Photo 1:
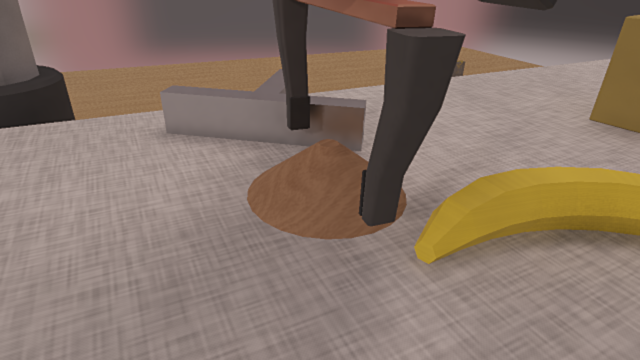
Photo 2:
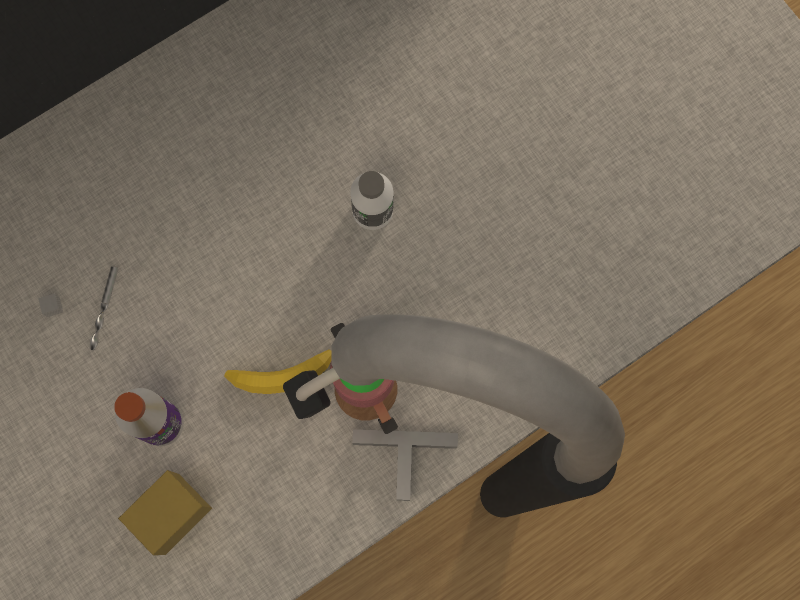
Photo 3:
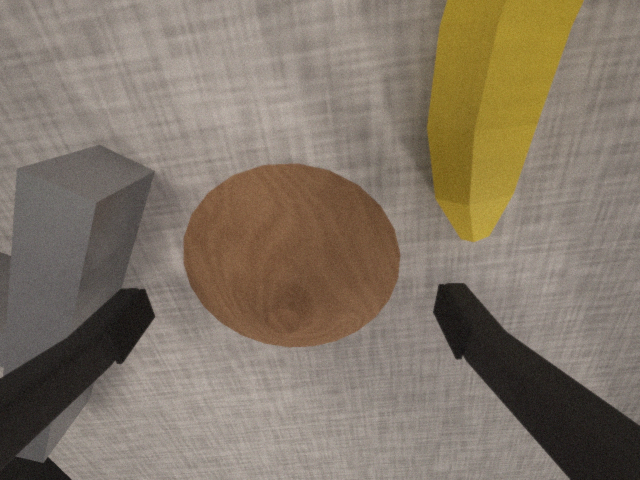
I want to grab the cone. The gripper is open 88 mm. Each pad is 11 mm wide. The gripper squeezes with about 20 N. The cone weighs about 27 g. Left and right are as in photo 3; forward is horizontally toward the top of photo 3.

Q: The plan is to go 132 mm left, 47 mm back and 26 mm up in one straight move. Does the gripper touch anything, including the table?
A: Yes.
